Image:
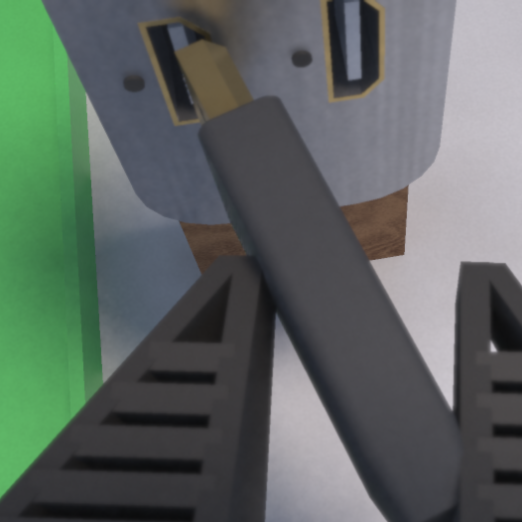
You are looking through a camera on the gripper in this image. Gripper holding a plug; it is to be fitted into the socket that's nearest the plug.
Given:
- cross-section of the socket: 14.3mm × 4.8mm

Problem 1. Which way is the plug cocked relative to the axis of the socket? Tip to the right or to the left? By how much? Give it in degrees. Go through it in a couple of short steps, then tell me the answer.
Tip at (212, 87)
30 mm back along its center line: (350, 351)
If it were straight, that would be at (255, 380)
The difference has a component of 98.4 px to the right
At about 11.66 px/mm, that's 98.4 / 11.66 = 8.4 mm
Its tail end leans asin(8.4 / 30) = 16° that way, so its tip points to the left
Final answer: left, 16°

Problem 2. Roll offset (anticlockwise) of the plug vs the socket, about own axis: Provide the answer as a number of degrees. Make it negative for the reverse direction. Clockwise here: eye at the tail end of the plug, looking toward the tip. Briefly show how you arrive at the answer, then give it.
Across its tip, its midline runs from (190, 97) to (233, 78)
Matched to the socket, that would run from (190, 96) to (233, 78)
So it's rolled about 1° anticlockwise
Final answer: 1

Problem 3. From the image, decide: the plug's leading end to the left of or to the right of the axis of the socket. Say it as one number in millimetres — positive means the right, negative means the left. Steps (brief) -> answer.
Tip at (212, 87), socket at (188, 74)
Gap along the axis ≈ 1.9 mm
Pushed straight in, it lands at (209, 71)
Its miss has a component of 21.4 px to the right
Scale that way ≈ 10.55 px/mm
Offset = 21.4 / 10.55 = 2.0 mm
Final answer: 2.0

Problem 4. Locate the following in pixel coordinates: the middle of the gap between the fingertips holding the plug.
(363, 280)

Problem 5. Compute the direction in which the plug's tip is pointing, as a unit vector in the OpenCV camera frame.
[-0.45, -0.85, 0.27]

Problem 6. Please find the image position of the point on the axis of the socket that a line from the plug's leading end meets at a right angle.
(190, 90)
